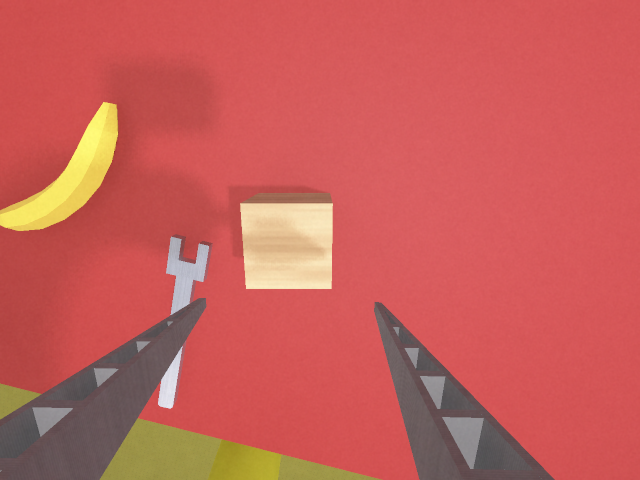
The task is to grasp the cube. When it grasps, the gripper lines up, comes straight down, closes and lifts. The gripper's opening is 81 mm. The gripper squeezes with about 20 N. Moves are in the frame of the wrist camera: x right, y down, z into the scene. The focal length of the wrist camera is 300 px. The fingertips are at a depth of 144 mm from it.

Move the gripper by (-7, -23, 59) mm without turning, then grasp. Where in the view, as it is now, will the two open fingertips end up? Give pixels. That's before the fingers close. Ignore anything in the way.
(229, 249) and (348, 252)

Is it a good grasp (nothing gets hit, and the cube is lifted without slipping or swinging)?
No.

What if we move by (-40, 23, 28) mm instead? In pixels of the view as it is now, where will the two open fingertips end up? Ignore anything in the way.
(154, 332) and (295, 336)

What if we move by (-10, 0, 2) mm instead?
(187, 301) and (353, 305)

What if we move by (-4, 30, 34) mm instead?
(220, 340) and (356, 344)

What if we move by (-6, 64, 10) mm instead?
(201, 423) and (359, 427)

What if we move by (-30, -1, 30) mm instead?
(175, 289) and (314, 292)

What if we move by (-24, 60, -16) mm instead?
(135, 450) and (324, 454)

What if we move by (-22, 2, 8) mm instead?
(168, 303) and (328, 306)
